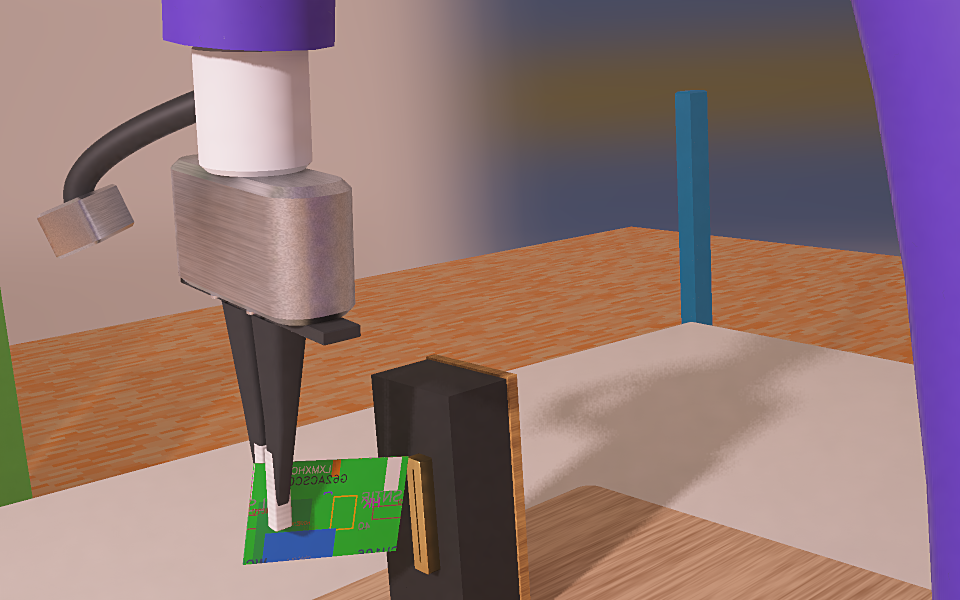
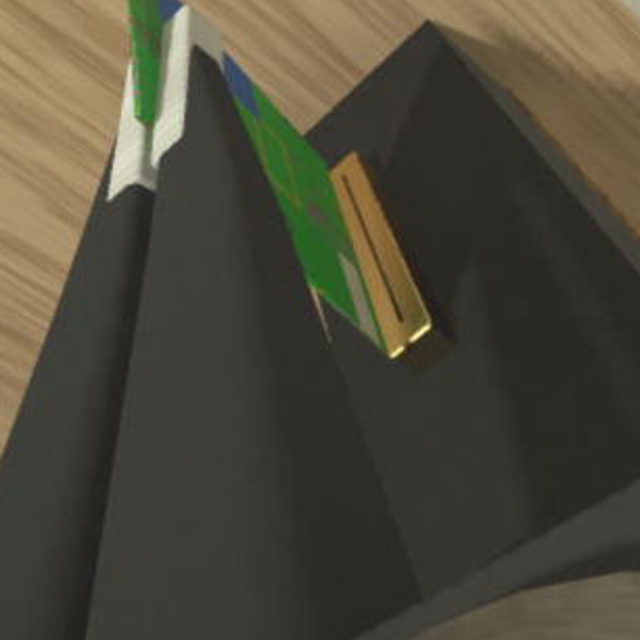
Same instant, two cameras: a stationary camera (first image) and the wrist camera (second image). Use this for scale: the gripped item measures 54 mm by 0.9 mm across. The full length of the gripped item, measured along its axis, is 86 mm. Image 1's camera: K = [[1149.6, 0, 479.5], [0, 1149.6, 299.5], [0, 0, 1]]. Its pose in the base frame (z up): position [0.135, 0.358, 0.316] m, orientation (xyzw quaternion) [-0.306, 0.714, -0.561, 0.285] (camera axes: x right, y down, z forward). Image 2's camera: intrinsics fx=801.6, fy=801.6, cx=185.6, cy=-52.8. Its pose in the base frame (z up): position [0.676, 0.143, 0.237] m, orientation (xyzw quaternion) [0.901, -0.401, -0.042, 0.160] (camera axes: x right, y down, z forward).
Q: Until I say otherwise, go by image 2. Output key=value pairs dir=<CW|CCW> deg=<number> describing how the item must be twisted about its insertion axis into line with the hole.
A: dir=CCW deg=6
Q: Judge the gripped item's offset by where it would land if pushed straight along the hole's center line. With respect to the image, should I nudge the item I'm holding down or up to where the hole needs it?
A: up
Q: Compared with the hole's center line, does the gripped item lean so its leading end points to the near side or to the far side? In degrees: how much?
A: far side, 14°
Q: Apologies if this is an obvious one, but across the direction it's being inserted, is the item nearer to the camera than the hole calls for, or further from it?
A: nearer
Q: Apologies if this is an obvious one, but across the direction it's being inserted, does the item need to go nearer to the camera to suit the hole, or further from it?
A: further
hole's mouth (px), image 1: [416, 516]
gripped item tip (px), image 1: [402, 503]
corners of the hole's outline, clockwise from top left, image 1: [412, 470], [413, 471], [421, 561], [419, 560]
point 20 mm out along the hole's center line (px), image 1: [387, 527]
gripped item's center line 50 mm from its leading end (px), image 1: [315, 509]
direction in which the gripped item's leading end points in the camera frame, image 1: [0.86, 0.03, 0.51]
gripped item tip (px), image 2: [352, 248]
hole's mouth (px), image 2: [368, 238]
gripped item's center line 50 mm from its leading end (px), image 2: [236, 126]
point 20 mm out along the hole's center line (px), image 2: [313, 195]
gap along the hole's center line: 9 mm
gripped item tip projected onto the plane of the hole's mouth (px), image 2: [379, 268]
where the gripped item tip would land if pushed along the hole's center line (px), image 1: [415, 498]
